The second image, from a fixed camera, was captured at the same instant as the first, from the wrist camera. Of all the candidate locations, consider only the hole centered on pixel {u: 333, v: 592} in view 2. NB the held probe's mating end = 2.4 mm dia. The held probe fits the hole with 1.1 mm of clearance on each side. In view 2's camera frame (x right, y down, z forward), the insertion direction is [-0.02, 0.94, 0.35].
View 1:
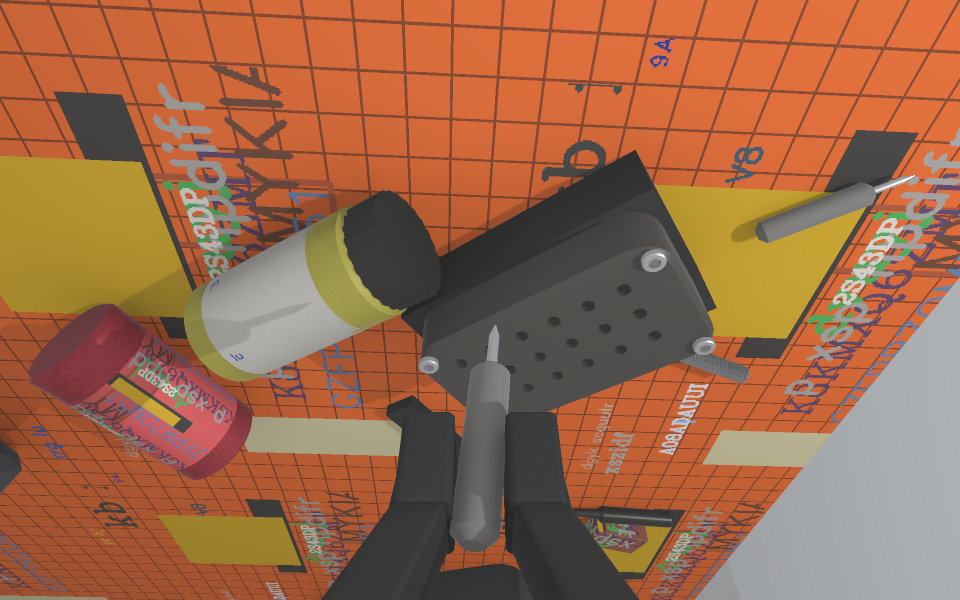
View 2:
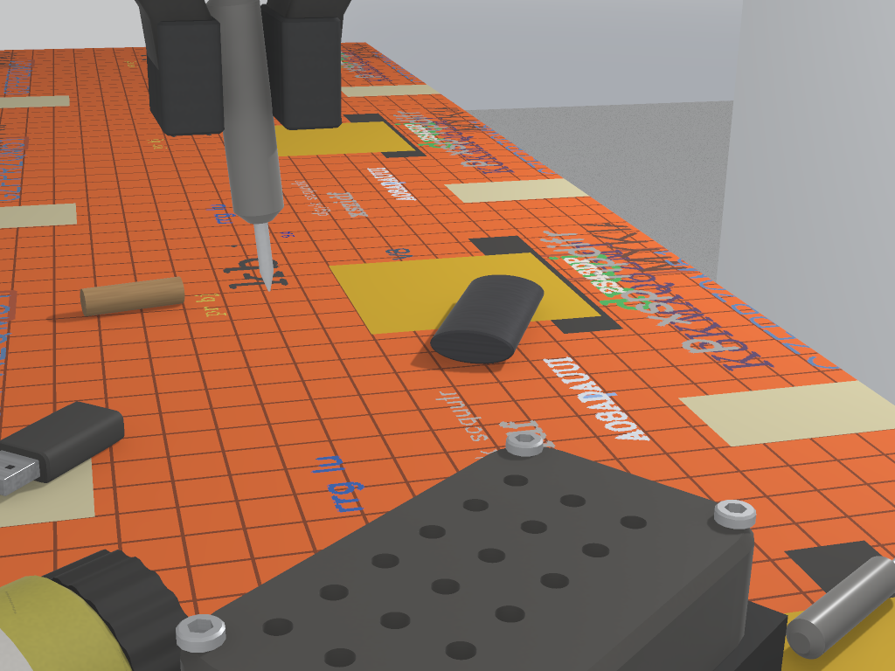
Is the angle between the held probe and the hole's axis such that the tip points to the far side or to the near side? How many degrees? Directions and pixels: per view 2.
1 degree to the far side
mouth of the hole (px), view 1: (490, 350)
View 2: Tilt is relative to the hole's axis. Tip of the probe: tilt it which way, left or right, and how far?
5° to the left
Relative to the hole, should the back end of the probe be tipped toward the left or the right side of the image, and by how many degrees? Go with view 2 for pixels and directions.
Toward the right side, 5 degrees
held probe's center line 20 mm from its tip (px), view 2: (254, 177)
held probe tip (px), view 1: (495, 325)
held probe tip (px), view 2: (269, 291)
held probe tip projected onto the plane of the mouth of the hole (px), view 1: (492, 240)
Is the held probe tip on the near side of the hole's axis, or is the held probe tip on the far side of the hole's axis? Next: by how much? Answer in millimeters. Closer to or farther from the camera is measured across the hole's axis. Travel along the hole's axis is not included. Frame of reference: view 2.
43.8 mm to the far side
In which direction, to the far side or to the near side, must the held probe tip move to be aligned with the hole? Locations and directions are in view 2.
near side
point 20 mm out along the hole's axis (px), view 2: (332, 471)
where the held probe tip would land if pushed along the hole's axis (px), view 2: (274, 464)
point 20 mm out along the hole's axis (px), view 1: (491, 399)
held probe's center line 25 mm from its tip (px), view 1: (486, 415)
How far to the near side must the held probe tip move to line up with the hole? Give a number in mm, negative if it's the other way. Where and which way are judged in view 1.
-44.7
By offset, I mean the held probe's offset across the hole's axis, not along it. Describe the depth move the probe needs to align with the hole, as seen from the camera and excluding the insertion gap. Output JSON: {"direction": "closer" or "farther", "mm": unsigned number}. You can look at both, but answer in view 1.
{"direction": "farther", "mm": 44.7}
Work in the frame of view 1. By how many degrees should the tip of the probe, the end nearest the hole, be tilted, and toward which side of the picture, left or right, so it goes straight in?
5° to the left
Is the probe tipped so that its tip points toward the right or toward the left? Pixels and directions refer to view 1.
Its tip points toward the right.
